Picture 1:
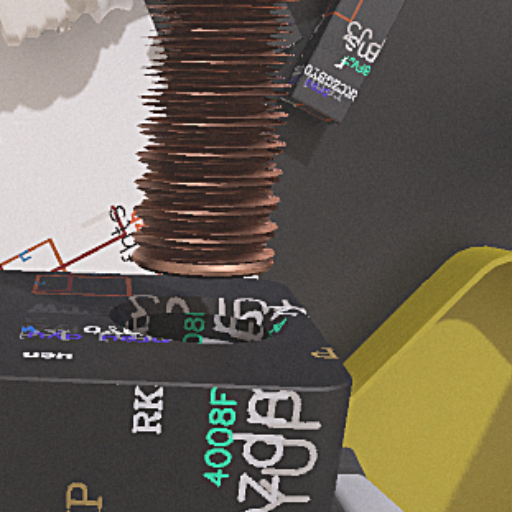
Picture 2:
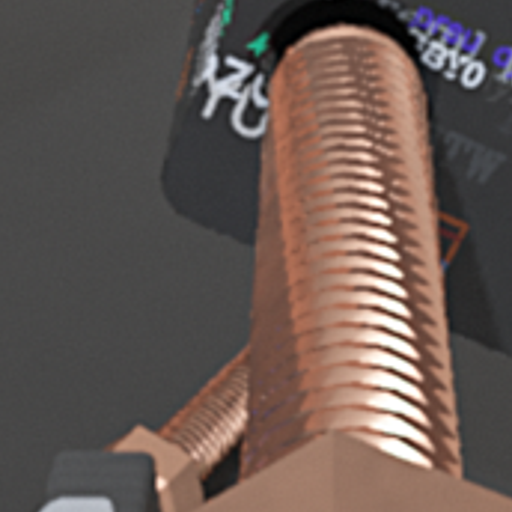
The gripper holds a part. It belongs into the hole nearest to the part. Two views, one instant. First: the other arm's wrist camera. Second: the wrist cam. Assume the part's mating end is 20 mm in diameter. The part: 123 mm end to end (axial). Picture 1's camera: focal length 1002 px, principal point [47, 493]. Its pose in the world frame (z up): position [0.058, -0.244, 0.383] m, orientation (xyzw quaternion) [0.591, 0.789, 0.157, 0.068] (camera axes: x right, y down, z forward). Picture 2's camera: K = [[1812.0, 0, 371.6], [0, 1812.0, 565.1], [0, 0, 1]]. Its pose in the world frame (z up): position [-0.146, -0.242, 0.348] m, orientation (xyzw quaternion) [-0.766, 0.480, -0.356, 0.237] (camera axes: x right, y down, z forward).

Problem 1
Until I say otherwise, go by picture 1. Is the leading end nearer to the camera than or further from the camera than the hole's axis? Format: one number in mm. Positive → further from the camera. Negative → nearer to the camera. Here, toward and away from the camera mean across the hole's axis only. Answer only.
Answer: -1
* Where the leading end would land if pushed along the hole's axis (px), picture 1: [196, 318]
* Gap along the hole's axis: 8 mm
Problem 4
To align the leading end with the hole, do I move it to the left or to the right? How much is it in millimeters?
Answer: 0 mm
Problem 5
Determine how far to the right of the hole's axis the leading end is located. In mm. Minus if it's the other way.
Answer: 0
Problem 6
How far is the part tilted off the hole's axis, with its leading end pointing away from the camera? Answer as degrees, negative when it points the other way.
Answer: 0
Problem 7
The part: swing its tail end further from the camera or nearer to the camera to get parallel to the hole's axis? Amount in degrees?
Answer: 0°
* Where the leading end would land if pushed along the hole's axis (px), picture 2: [346, 77]
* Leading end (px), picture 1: [201, 264]
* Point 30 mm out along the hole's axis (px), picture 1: [217, 90]
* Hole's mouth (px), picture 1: [197, 317]
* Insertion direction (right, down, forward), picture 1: [-0.02, 0.91, 0.42]
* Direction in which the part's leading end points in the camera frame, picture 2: [-0.02, -0.60, 0.80]
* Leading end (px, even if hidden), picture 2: [346, 99]
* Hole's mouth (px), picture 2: [342, 80]
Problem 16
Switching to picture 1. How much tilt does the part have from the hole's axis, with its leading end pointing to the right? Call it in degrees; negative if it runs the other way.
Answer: 0
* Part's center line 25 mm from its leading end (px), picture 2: [347, 184]
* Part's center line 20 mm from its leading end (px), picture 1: [213, 109]
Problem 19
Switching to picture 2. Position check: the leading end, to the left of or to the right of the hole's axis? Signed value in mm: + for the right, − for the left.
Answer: 0
